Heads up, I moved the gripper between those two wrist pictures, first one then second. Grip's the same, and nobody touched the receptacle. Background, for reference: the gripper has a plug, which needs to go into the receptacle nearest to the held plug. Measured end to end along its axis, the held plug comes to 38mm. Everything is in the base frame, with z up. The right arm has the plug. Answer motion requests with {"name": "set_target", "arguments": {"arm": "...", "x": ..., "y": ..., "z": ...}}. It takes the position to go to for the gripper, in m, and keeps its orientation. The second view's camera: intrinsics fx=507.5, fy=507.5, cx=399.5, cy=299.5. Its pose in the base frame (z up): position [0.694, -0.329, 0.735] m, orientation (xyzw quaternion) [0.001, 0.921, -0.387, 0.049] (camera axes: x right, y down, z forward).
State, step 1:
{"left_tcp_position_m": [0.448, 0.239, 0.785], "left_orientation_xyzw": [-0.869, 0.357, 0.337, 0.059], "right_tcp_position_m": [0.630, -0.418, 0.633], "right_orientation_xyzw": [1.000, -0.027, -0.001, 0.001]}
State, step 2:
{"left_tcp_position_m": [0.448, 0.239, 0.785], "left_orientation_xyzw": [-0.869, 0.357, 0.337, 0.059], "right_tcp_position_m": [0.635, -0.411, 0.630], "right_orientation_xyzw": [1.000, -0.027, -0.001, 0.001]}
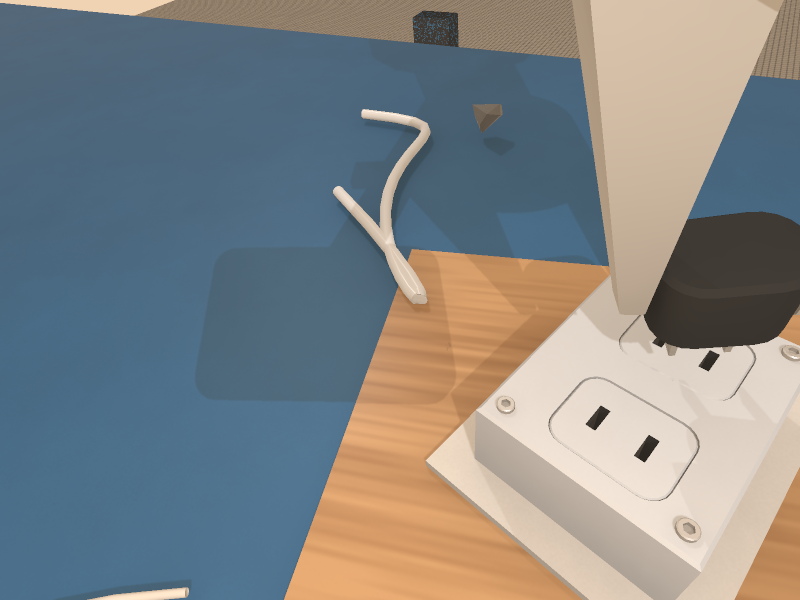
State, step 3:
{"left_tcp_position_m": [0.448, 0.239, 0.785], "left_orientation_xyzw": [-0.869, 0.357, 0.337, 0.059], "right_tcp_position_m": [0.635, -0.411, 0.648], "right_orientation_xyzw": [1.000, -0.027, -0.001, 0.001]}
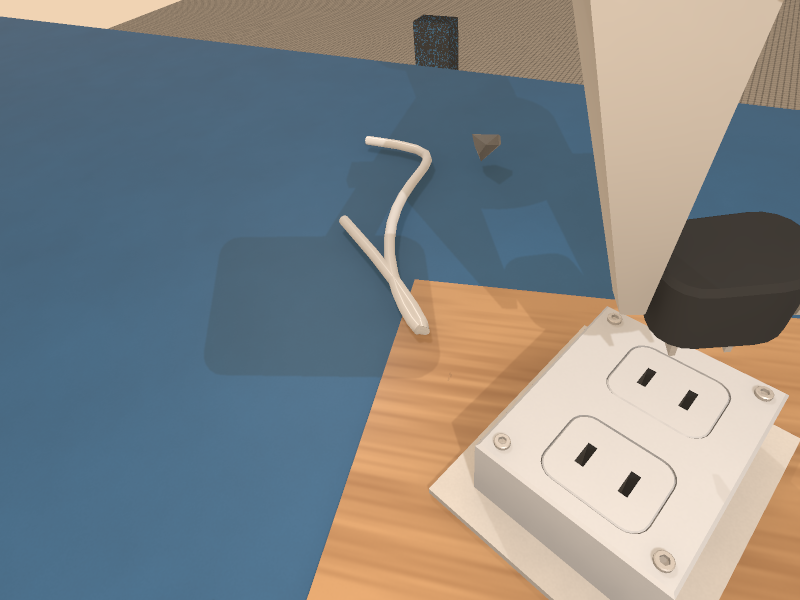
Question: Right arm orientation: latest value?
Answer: [1.000, -0.027, -0.001, 0.001]
